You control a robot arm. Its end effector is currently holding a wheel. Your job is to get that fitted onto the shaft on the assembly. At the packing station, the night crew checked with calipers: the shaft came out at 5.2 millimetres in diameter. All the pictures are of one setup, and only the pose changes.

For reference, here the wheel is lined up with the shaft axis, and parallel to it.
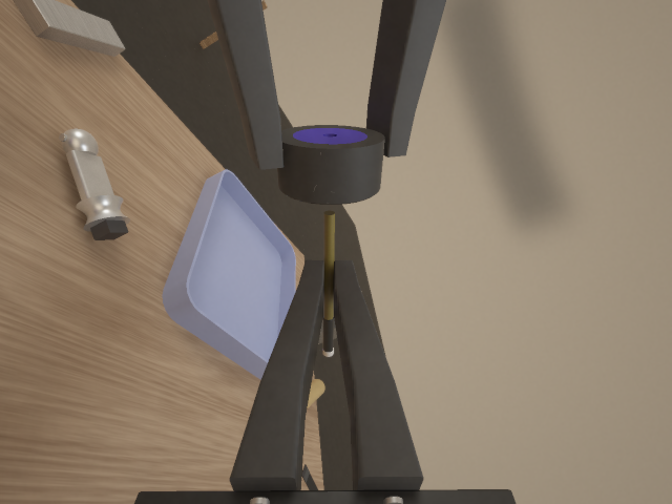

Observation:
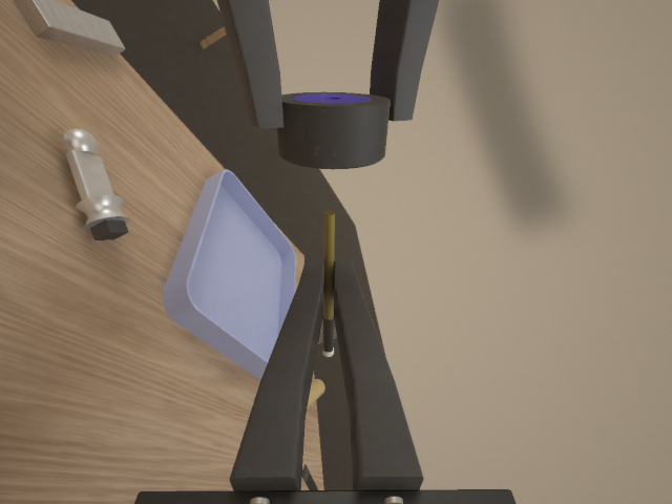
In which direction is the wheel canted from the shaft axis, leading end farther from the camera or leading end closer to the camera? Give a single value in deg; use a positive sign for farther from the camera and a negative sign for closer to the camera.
0
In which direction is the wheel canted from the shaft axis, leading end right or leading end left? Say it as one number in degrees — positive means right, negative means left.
0
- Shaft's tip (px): (329, 212)
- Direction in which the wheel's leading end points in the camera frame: [-0.02, 0.86, 0.51]

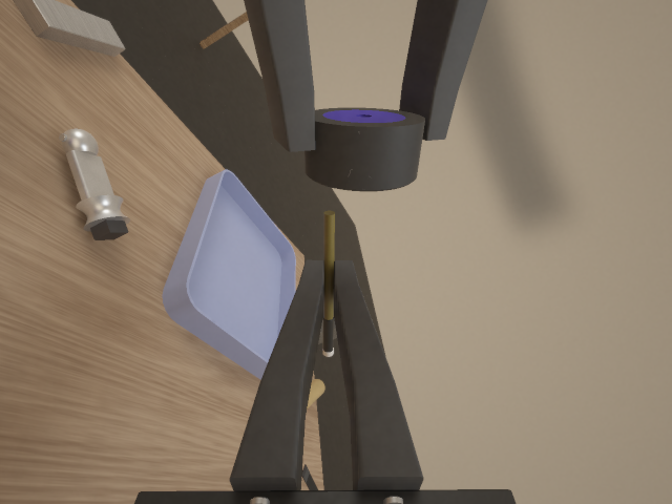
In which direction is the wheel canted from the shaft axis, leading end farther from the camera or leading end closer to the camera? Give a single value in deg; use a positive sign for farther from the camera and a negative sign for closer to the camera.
-1
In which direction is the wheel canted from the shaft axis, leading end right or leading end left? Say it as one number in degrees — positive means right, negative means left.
0
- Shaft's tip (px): (329, 212)
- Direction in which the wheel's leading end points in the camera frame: [-0.02, 0.86, 0.50]

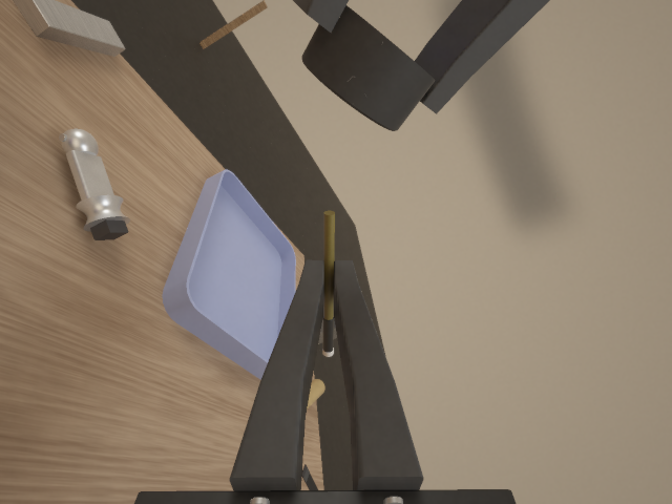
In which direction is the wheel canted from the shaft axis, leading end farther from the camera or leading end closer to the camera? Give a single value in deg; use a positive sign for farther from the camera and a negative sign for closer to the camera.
4
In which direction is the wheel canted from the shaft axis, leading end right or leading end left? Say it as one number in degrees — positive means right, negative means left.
-33
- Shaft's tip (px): (329, 212)
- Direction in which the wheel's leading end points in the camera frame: [-0.56, 0.68, 0.48]

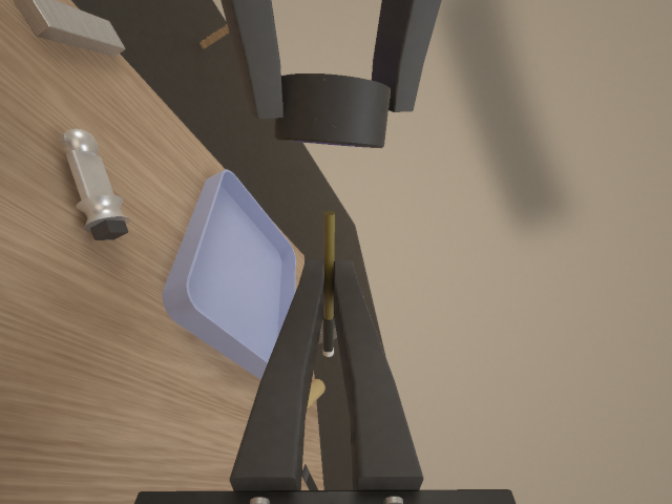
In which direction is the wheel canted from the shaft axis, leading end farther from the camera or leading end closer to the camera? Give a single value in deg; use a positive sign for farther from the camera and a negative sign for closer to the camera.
-14
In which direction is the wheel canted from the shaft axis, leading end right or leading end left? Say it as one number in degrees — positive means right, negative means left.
-4
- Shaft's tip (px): (329, 212)
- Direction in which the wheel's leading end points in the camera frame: [-0.08, 0.95, 0.29]

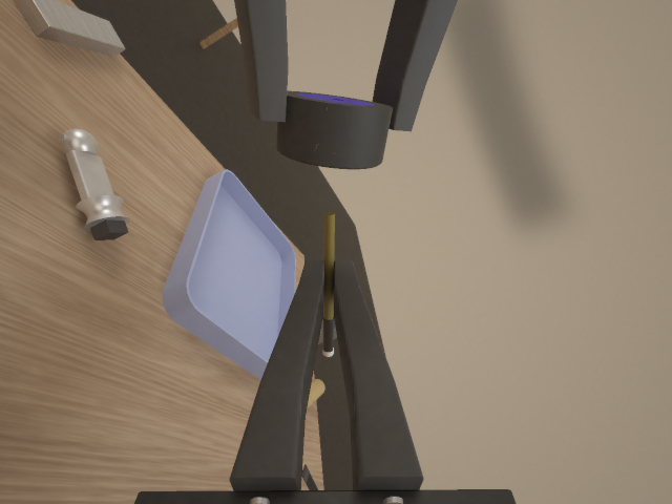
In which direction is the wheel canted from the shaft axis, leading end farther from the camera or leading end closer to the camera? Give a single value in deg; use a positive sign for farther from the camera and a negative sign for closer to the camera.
-3
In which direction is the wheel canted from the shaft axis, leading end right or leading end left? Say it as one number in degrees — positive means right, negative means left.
-6
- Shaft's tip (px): (329, 212)
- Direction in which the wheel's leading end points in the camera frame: [-0.13, 0.87, 0.47]

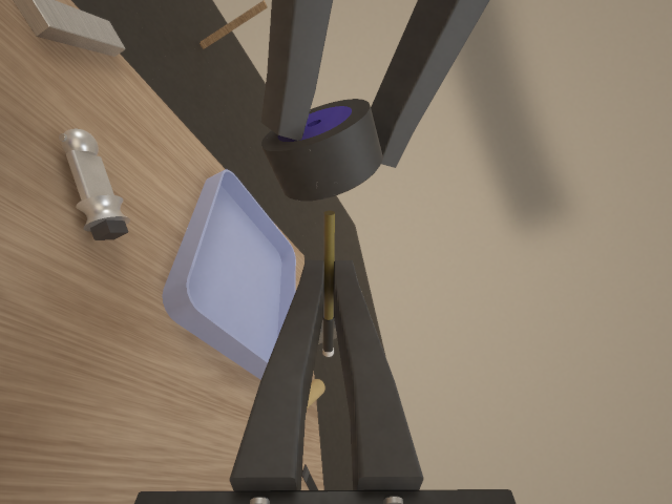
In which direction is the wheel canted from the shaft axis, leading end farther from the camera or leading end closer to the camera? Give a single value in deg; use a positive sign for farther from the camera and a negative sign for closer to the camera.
7
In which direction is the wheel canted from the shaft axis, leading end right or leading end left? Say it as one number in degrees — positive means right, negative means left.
19
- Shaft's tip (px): (329, 212)
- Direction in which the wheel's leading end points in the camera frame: [0.31, 0.74, 0.59]

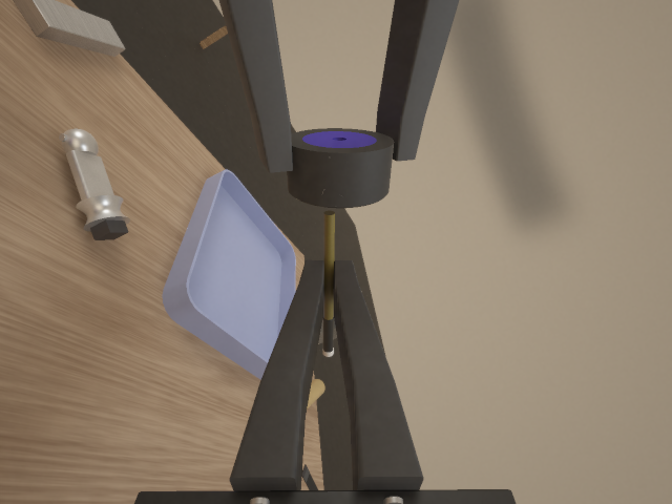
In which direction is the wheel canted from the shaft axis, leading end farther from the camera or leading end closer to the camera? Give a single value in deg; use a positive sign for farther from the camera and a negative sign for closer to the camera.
0
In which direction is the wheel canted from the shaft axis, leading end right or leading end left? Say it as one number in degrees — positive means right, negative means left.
0
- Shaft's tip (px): (329, 212)
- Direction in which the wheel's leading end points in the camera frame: [-0.02, 0.86, 0.51]
